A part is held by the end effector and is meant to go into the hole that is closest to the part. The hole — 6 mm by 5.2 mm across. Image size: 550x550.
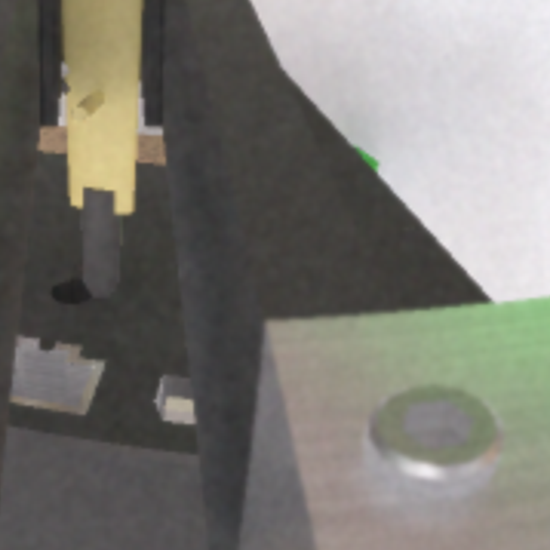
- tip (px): [101, 292]
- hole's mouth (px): [71, 292]
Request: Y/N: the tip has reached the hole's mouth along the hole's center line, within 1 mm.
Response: yes
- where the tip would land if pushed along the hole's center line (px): [101, 294]
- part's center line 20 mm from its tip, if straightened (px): [102, 155]
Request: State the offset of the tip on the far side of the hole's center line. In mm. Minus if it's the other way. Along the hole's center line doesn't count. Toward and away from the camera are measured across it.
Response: -0.5
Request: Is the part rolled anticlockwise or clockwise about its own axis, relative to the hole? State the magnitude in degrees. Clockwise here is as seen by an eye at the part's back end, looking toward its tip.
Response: Unclear from this view: somewhere between 20 deg clockwise and 10 deg anticlockwise. I'd look again from closer, or from another side.
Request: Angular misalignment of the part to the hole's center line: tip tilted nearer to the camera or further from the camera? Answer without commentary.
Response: nearer
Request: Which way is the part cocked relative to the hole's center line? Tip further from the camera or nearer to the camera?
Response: nearer
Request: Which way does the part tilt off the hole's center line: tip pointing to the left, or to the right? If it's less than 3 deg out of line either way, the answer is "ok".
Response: ok
